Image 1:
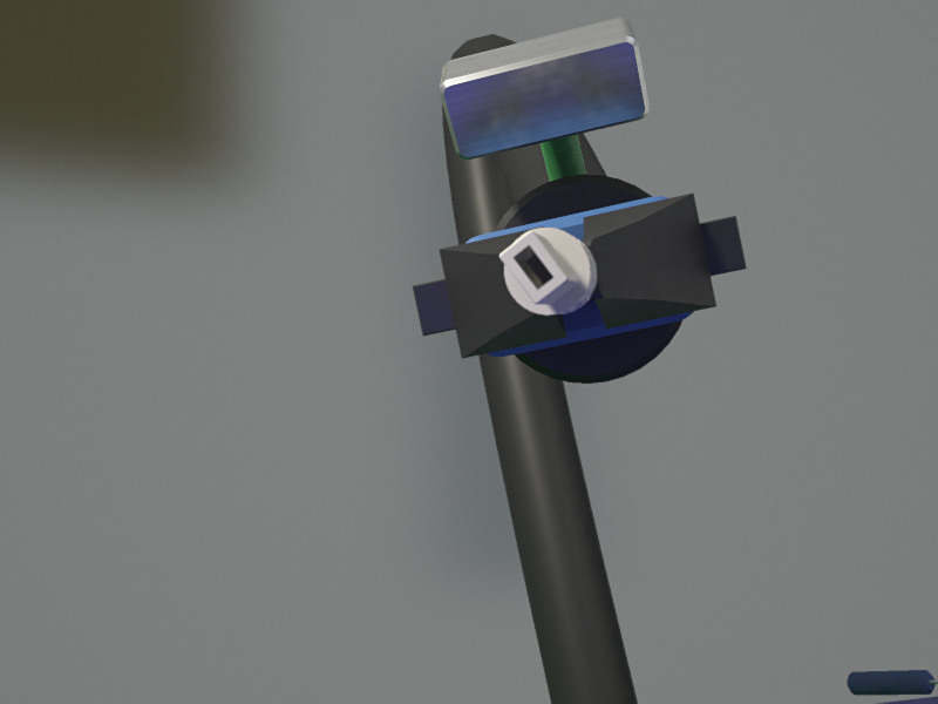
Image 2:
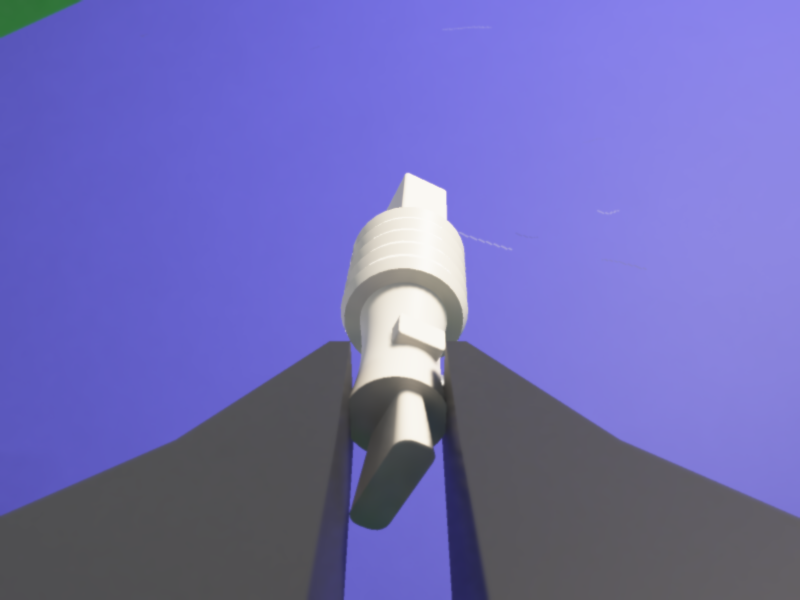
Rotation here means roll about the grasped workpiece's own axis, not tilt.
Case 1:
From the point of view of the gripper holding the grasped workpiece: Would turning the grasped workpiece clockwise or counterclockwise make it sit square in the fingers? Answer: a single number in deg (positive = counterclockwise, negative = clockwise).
26
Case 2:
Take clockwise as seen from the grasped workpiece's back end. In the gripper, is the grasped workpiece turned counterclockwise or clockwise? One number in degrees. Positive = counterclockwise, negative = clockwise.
-26
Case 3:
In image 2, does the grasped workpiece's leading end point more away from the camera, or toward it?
Away
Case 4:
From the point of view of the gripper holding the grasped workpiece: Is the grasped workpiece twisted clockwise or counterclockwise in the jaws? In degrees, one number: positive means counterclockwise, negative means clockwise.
-26
